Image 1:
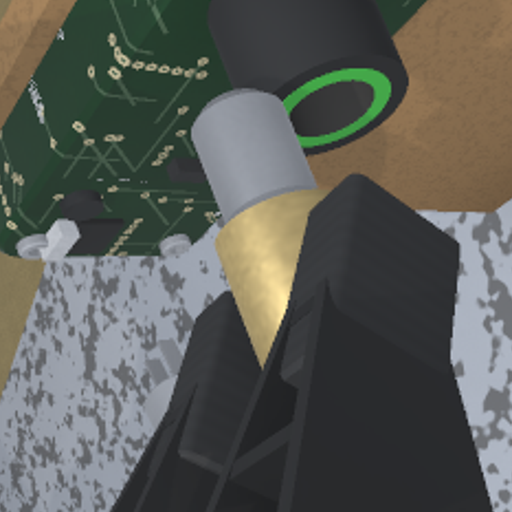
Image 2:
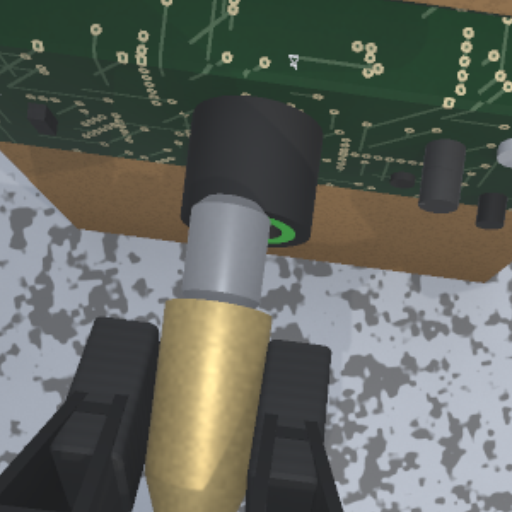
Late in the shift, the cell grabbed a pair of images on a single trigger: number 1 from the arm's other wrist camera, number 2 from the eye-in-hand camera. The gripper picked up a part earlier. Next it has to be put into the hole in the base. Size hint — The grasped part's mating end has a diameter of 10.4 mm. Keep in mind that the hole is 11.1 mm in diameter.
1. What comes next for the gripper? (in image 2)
Move the part 2.2 mm right and 14.1 mm away from the camera. Then slide it straight in.
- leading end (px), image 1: [233, 109]
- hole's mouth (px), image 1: [331, 109]
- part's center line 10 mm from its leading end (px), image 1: [266, 192]
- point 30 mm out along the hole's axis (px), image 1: [427, 339]
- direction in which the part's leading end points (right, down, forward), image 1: [-0.38, -0.91, 0.15]
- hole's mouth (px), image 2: [245, 228]
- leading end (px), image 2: [232, 204]
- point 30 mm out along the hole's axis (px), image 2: [221, 425]
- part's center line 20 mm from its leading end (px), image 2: [213, 356]
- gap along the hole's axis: 1.1 mm
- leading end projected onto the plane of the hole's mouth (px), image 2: [233, 195]
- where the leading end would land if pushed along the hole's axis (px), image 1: [229, 100]
